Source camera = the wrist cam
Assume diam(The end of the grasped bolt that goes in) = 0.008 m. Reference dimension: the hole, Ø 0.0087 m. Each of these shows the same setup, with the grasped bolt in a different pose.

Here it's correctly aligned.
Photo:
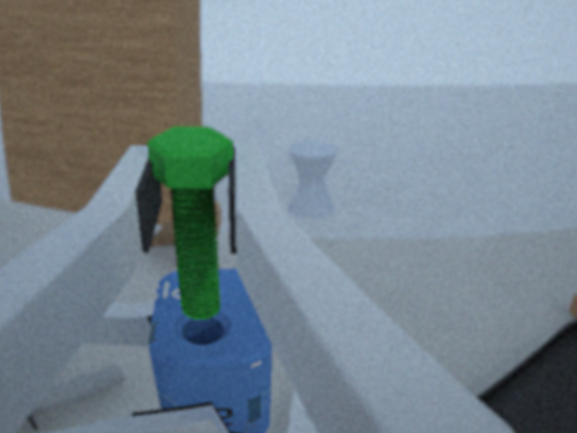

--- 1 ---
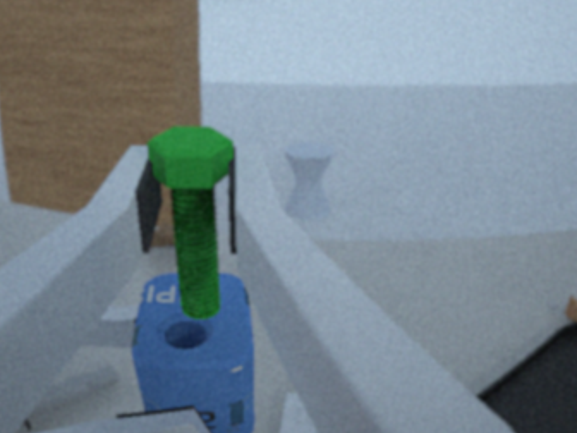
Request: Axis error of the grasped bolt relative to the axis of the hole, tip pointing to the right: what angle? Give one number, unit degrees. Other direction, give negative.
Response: 0
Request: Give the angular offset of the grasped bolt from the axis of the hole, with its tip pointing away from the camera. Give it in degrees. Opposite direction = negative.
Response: 0

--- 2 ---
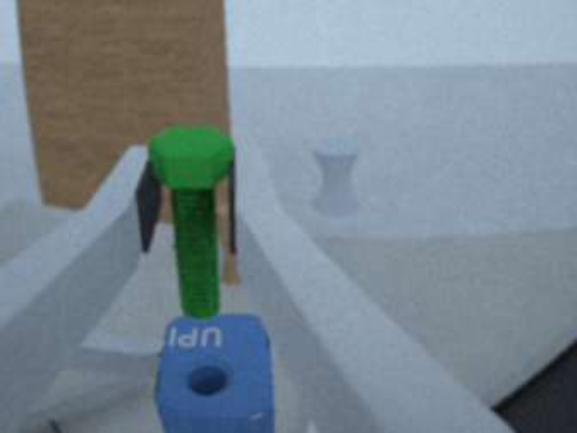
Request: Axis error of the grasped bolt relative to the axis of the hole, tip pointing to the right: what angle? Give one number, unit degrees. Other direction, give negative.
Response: -2
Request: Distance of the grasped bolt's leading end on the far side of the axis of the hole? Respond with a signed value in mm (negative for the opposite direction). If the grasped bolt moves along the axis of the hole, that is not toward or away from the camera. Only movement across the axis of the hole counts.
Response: 5
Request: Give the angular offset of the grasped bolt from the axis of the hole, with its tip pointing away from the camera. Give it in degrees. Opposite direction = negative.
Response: -2
